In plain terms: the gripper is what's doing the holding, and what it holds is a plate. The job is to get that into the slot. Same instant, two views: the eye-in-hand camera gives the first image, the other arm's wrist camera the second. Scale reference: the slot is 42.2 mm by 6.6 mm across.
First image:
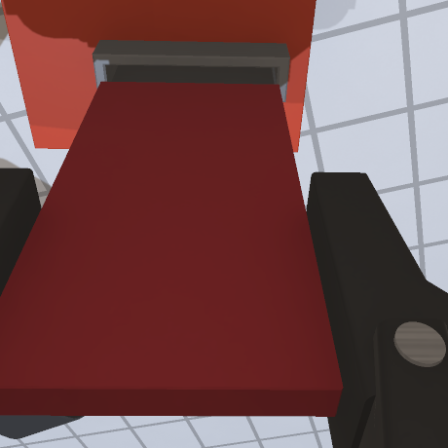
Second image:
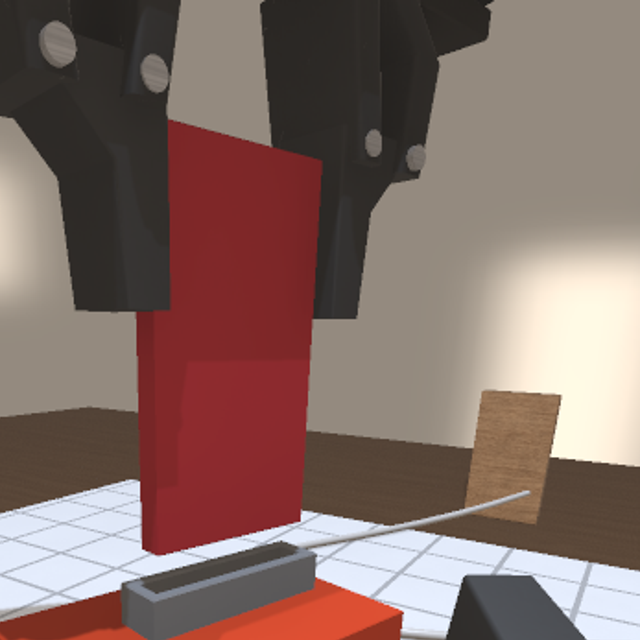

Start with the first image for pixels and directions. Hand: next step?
It's lined up and straight, so slide it straight in.
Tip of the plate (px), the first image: [190, 93]
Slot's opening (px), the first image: [191, 79]
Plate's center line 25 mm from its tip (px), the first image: [183, 152]
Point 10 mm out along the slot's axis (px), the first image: [189, 98]
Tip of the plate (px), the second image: [227, 534]
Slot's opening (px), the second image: [225, 566]
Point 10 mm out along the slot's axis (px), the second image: [226, 523]
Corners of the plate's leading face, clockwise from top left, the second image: [141, 549], [283, 516], [300, 522], [157, 557]
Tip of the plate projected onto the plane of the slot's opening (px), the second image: [226, 566]
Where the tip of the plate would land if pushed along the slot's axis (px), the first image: [192, 79]
